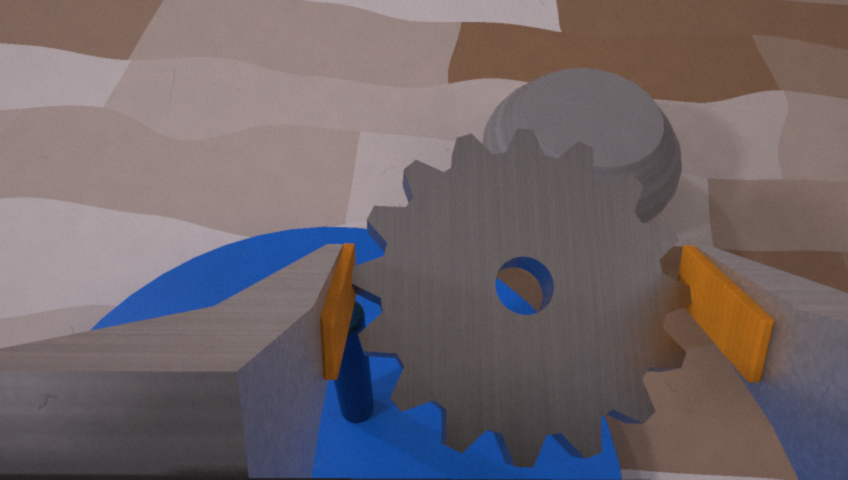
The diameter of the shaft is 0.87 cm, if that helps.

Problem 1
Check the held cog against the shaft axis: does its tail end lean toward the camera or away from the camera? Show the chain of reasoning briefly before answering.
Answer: Bottom at (515, 294)
10 mm back along its center line: (528, 282)
If it were straight, that would be at (524, 262)
The difference has a component of 17.6 px toward the camera
At about 5.42 px/mm, that's 17.6 / 5.42 = 3.2 mm
Its tail end leans asin(3.2 / 10) = 19° that way, so its bottom points away from the camera
Final answer: Toward
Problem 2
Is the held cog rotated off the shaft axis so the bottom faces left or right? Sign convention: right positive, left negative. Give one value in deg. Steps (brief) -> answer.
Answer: Bottom at (515, 294)
10 mm back along its center line: (528, 282)
If it were straight, that would be at (524, 262)
The difference has a component of 3.6 px right
At about 6.41 px/mm, that's 3.6 / 6.41 = 0.6 mm
Its tail end leans asin(0.6 / 10) = 3° that way, so its bottom points left
Final answer: -3
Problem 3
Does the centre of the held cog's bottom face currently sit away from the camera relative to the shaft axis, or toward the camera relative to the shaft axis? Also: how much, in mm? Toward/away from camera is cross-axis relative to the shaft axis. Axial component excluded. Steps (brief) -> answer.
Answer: Bottom at (515, 294), shaft at (342, 314)
Gap along the axis ≈ 16.7 mm
Pushed straight on, it lands at (502, 338)
Its miss has a component of 15.1 px toward the camera
Scale that way ≈ 4.63 px/mm
Offset = 15.1 / 4.63 = 3.3 mm
Final answer: Toward, 3.3 mm
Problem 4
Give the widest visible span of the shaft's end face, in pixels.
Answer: 36 px
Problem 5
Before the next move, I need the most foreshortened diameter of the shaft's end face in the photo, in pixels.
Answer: 31 px
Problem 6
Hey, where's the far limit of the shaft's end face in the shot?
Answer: (344, 299)
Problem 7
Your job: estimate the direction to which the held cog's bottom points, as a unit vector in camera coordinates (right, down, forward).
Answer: [-0.07, 0.28, 0.96]
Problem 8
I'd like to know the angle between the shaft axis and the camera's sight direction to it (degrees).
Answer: 29°
